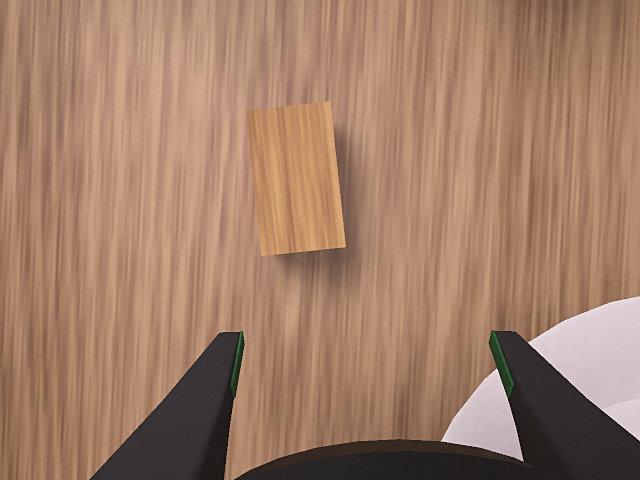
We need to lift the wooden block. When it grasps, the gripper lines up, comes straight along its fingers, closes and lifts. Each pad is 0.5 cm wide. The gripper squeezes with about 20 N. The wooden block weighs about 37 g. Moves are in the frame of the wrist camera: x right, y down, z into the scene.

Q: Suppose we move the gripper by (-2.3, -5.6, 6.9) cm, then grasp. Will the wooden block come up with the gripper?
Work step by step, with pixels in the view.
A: Open fingertips: (213, 165) and (377, 164)
Their height above the table: 2.1 cm
Way in: clear.
The fingers overlap it by 1.8 cm from their tips.
Width at the pads: 3.2 cm
Once gripped, the pads press on it about 5° from head-on.
Weight: about 37 g
Center of mass: (298, 183)
The pads can hold that.
Answer: Yes.

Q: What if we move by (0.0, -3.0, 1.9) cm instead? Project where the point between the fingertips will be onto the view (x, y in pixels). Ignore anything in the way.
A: (360, 228)

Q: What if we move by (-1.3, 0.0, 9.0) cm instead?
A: (317, 298)

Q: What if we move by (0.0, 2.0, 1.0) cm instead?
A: (363, 400)

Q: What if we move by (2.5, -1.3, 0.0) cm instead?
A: (459, 290)

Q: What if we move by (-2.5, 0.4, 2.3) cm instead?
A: (281, 334)

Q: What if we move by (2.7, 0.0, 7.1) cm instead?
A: (417, 303)

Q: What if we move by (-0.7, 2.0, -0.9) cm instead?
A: (341, 424)
